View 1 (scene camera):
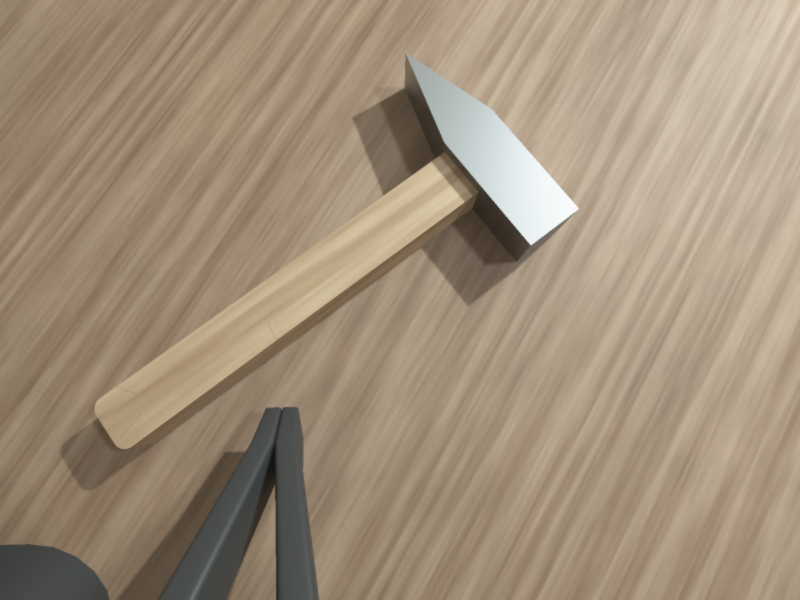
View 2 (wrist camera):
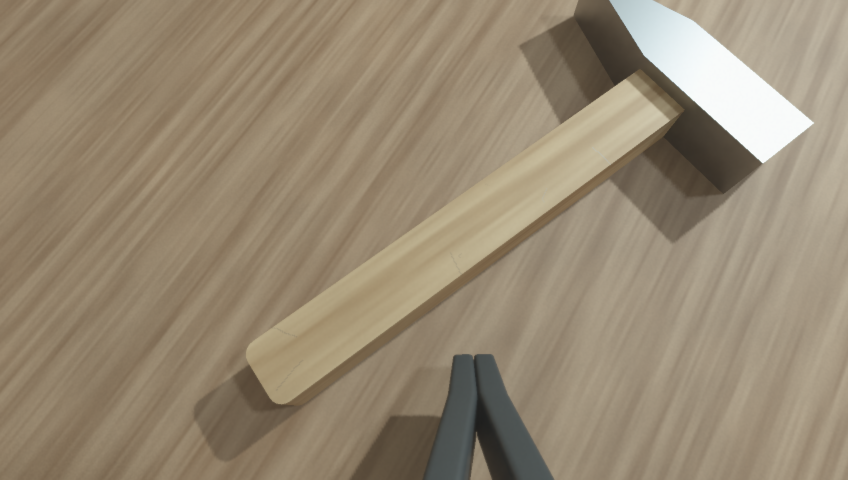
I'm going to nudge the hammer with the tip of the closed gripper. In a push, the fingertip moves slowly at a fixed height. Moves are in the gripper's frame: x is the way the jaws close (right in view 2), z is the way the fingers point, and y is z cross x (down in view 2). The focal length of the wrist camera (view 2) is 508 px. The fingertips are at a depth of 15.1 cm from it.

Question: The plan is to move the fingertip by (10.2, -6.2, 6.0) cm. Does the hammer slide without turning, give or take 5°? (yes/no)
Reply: no

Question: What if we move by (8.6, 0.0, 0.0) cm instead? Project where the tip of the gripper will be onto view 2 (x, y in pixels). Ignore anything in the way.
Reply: (769, 375)

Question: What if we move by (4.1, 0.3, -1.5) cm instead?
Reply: (627, 420)
